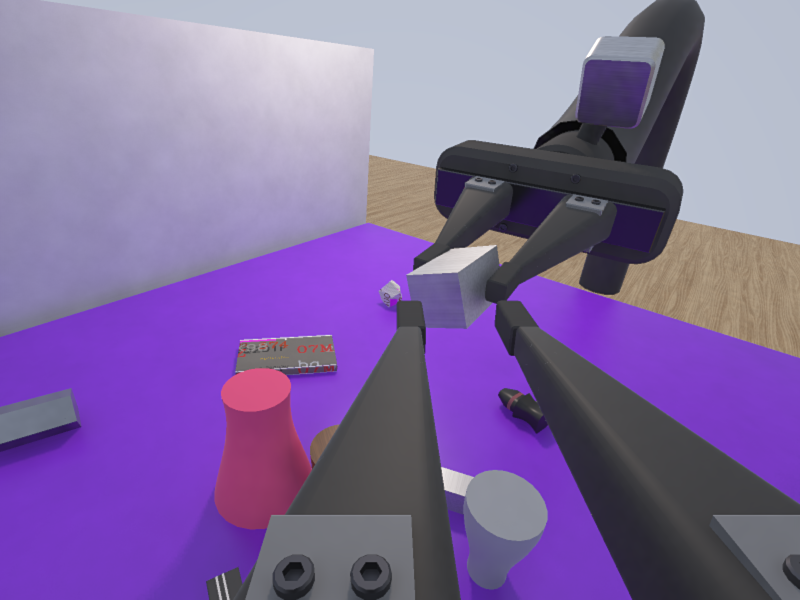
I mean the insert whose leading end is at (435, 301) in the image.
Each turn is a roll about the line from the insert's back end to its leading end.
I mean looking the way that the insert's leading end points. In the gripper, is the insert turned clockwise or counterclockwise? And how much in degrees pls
19.2° clockwise

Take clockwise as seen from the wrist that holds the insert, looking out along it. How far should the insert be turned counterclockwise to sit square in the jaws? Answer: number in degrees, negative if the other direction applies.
19.2

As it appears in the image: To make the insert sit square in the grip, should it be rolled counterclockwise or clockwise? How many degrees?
19.2° clockwise

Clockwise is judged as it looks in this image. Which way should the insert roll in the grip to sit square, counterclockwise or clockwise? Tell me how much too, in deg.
19.2° clockwise
